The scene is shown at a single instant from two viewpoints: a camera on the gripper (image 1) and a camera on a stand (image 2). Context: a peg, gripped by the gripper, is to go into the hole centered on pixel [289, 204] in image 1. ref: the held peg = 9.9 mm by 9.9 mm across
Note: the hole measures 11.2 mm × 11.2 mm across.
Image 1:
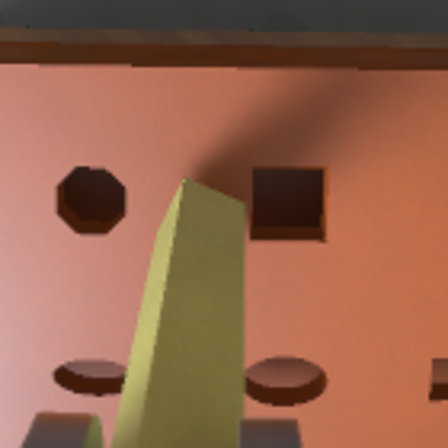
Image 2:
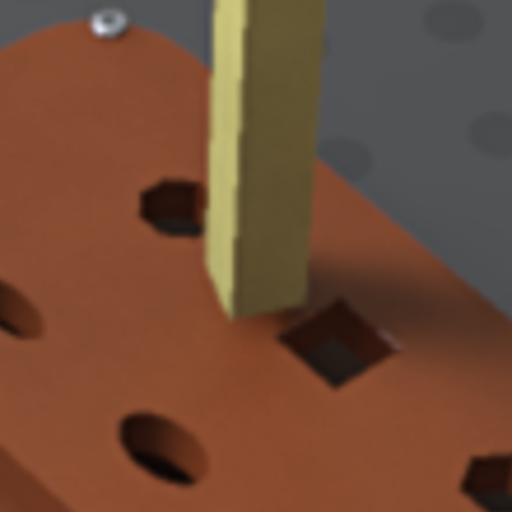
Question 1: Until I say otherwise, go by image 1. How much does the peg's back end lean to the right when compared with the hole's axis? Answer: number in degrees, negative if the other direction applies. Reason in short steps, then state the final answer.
Tip at [200, 217]
50 mm back along its center line: [182, 377]
If it were straight, that would be at [188, 349]
The difference has a component of 7.6 px to the left
At about 9.44 px/mm, that's 7.6 / 9.44 = 0.8 mm
Its back end leans asin(0.8 / 50) = 1° that way, so its tip points to the right
Answer: -1
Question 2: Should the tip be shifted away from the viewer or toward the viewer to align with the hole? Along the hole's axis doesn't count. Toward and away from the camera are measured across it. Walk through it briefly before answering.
Image 1: tip at [200, 217], hole at [289, 204]
Image 2: tip at [255, 286], hole at [337, 343]
Let g be the gap along the axis, d the offset away from image 1's camera, and s the offset to the right in image 1
s ≈ -13.3 mm
In image 1 it looks -0.6 mm out along the axis: 0.28 g + 0.95 d + 0.14 s = -0.6
In image 2 it looks 5.4 mm out along the axis: 0.7 g - 0.57 d - 0.43 s = 5.4
Solving: g = 0.5 mm, d = 1.2 mm
Answer: Toward
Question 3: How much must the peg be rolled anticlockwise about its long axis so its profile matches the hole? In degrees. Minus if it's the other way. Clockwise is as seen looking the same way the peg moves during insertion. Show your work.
Across its tip, its midline runs from [173, 205] to [228, 229]
Matched to the hole, that would run from [170, 216] to [231, 218]
So it's rolled about 24° clockwise
Answer: 24
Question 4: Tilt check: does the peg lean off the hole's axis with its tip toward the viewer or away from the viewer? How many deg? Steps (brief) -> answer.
Tip at [200, 217]
50 mm back along its center line: [182, 377]
If it were straight, that would be at [188, 349]
The difference has a component of 28.1 px away from the viewer
At about 8.52 px/mm, that's 28.1 / 8.52 = 3.3 mm
Its back end leans asin(3.3 / 50) = 4° that way, so its tip points toward the viewer
Answer: 4° toward
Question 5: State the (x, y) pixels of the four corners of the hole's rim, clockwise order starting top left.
[253, 168], [328, 169], [325, 240], [251, 240]
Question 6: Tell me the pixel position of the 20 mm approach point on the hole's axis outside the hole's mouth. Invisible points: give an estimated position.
[297, 245]
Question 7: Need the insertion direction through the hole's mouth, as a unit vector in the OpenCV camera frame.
[0.01, -0.12, 0.99]
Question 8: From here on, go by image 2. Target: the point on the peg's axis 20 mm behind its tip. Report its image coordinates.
[261, 173]
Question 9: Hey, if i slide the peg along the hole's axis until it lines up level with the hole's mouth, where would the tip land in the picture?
[255, 289]
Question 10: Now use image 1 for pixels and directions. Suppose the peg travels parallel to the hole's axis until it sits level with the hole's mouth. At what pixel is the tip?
[201, 216]
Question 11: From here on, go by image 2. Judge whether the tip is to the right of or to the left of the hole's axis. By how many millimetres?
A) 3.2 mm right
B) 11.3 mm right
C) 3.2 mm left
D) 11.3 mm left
D
